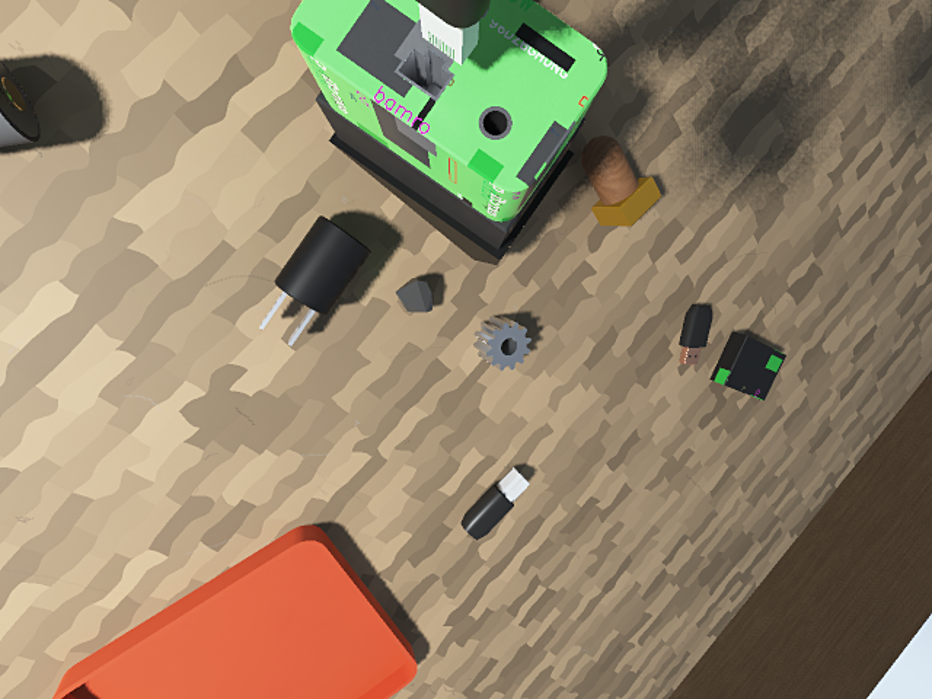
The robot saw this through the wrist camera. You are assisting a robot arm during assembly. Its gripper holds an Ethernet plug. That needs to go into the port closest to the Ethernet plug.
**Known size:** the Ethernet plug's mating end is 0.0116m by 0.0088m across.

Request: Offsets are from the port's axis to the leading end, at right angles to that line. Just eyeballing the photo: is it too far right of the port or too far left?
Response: It's too far right.

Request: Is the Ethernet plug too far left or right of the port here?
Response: right
